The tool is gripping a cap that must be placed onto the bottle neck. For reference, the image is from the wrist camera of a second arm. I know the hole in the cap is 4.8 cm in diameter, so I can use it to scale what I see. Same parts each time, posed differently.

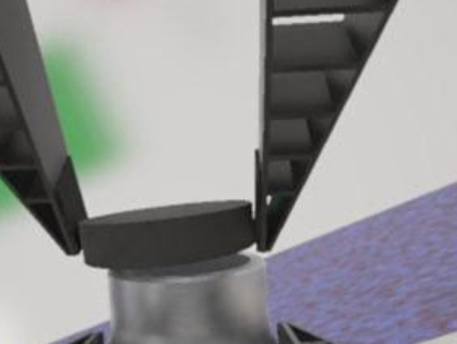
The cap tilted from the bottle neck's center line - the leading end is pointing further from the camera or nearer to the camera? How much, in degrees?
0.1° further
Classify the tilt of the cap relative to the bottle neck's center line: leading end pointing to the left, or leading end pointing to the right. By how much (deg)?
3.1° right
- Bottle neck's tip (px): (186, 262)
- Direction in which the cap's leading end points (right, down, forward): [0.12, 0.99, 0.08]

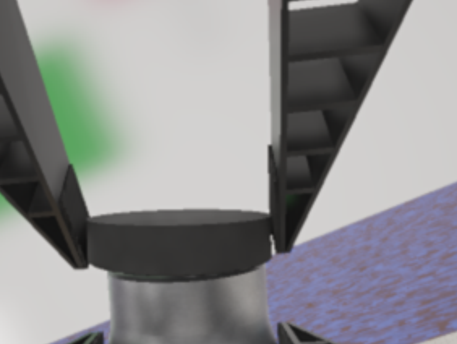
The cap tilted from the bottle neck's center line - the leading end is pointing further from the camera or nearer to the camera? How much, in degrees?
0.0°
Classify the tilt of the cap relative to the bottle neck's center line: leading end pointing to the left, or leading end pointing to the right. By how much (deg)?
2.3° left
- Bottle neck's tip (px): (186, 262)
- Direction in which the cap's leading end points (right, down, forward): [0.02, 1.00, 0.08]

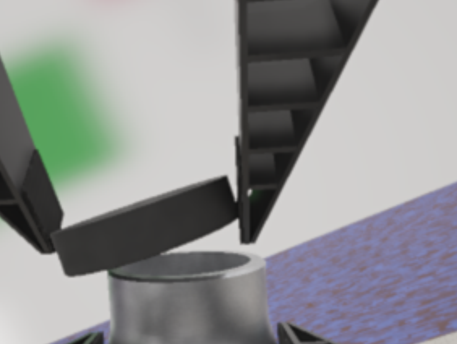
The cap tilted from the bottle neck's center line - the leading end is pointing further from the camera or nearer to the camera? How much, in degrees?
0.7° nearer
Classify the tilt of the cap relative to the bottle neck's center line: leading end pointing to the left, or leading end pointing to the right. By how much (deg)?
14.8° right
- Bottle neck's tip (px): (186, 262)
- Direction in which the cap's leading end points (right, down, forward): [0.31, 0.95, 0.07]

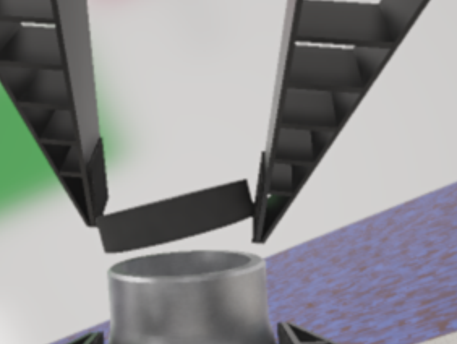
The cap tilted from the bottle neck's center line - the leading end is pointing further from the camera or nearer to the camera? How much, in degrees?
2.1° nearer
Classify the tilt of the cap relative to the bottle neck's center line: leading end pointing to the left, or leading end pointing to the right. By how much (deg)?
10.9° right
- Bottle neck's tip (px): (186, 262)
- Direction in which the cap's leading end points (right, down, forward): [0.25, 0.97, 0.04]
